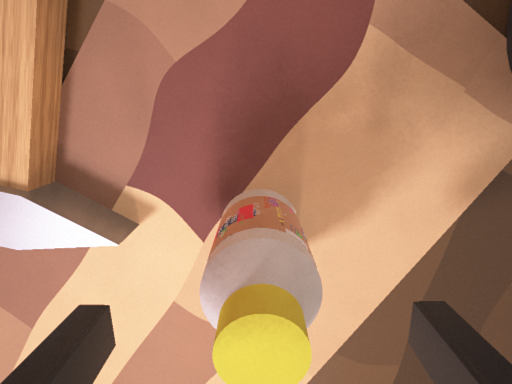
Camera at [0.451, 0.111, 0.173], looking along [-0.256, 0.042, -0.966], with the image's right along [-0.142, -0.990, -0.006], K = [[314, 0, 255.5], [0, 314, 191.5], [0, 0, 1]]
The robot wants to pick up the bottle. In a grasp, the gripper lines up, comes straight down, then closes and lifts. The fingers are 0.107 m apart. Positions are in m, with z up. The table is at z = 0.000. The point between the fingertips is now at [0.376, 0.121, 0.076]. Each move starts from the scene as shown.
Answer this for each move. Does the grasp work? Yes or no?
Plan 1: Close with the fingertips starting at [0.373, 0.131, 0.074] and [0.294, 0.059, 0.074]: No
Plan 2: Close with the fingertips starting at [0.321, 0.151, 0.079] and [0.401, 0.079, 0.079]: No
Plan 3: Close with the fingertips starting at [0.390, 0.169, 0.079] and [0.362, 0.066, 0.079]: Yes
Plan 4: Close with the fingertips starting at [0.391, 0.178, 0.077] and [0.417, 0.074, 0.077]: No
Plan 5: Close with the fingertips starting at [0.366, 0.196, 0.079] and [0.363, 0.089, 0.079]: No
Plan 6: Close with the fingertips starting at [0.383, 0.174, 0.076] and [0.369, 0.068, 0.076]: Yes
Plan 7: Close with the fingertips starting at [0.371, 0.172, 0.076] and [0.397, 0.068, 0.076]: Yes
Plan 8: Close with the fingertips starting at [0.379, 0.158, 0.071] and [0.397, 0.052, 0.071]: Yes
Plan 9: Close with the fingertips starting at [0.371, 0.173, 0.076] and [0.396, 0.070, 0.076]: Yes
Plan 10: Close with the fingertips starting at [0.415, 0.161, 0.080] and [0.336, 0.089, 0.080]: Yes
